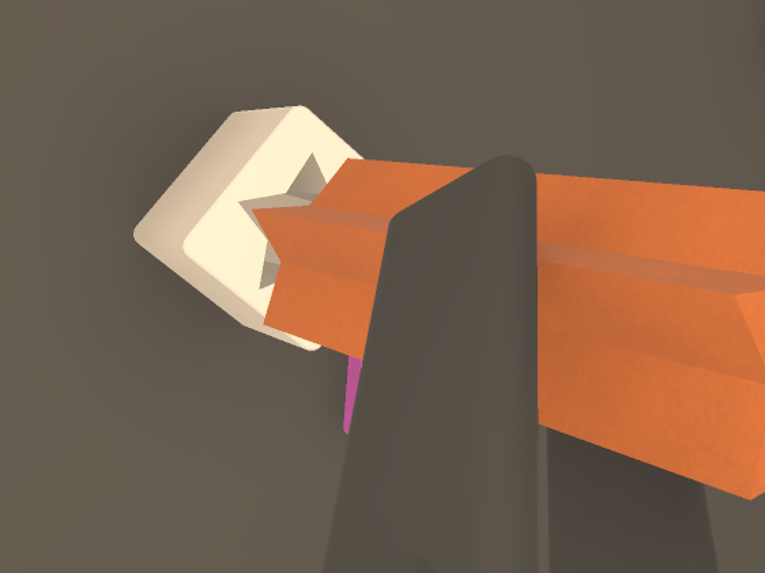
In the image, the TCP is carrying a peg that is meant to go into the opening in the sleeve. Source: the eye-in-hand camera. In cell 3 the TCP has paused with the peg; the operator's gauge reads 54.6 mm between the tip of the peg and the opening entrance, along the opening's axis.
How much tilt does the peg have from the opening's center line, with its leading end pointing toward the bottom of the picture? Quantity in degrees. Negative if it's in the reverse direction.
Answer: -1
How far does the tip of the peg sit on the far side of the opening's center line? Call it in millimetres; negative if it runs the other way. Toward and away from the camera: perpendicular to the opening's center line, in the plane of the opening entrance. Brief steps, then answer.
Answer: Leading end at (329, 252), opening at (307, 228)
Gap along the axis ≈ 54.6 mm
Pushed straight in, it lands at (227, 233)
Its miss has a component of 77.2 px to the near side
Scale that way ≈ 4.71 px/mm
Offset = 77.2 / 4.71 = 16.4 mm
Final answer: -16.4
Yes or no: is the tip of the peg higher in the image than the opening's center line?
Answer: no
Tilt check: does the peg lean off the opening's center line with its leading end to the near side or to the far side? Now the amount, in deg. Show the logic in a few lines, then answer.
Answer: If it were straight, the peg would be seen about 22° from end-on
It's seen about 28° from end-on
Its back end leans 28 - 22 = 6° to the far side, so its leading end points to the near side
Final answer: near side, 6°
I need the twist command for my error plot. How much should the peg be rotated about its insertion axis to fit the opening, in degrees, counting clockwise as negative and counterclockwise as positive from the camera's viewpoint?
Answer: 7°
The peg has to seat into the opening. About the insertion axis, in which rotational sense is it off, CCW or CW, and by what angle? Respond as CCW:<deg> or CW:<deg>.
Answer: CW:7
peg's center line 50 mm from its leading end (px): (507, 291)
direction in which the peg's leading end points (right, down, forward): [-0.61, 0.00, 0.80]
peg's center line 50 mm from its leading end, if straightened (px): (478, 279)
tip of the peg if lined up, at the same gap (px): (423, 245)
